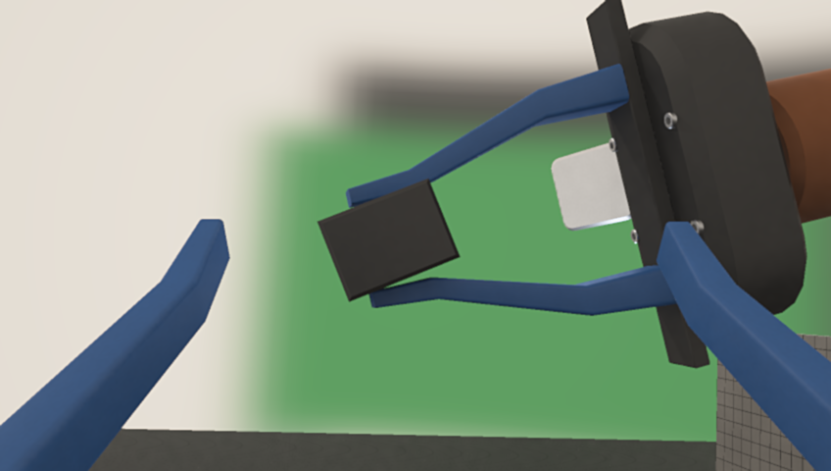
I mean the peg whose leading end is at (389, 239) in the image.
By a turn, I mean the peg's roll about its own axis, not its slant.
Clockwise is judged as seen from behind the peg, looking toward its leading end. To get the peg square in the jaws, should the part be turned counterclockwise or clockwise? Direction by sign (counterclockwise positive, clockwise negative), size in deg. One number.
9

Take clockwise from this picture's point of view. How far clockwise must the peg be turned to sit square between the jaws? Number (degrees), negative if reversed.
9
